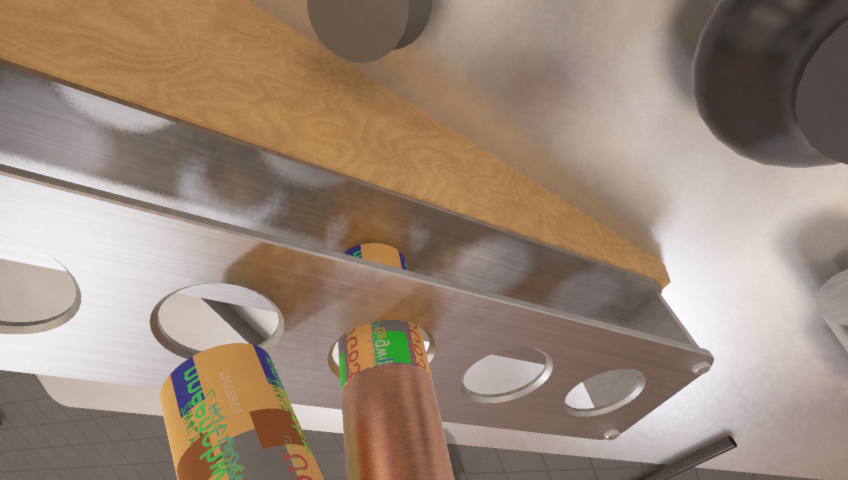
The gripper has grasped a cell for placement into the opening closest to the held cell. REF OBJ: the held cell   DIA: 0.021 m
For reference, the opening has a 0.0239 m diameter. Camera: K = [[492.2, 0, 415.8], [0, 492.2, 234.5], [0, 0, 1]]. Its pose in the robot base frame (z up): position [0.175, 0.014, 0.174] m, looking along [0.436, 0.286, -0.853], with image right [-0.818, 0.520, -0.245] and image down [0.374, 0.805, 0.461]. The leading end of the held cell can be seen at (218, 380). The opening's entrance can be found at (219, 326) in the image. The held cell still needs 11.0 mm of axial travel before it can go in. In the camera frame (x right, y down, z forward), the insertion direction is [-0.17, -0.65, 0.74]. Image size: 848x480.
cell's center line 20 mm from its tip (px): (248, 469)
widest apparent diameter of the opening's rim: 122 px
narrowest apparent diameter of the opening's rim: 73 px
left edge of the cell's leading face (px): (159, 393)
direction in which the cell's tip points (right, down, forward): [-0.51, -0.57, 0.64]
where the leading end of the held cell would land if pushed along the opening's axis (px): (225, 335)
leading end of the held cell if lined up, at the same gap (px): (212, 371)
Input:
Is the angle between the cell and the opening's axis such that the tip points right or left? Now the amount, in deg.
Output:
left, 20 degrees
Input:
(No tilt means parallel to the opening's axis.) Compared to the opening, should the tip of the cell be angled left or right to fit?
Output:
Right.
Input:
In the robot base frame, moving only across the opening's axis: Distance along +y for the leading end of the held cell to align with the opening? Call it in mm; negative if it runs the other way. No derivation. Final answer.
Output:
-2.7
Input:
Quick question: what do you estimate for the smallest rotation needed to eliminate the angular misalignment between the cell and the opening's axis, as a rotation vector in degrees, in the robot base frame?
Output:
[12, 16, -4]
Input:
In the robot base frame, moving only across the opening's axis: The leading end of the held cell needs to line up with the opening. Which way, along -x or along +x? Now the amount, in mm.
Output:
-x, 1.5 mm
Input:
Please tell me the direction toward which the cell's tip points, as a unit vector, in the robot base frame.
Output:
[0.48, -0.54, -0.69]
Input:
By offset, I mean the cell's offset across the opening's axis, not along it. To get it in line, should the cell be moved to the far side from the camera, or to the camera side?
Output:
To the camera side, 2.9 mm.
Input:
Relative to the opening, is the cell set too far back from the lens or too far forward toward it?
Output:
Too far back from the lens, 2.9 mm.
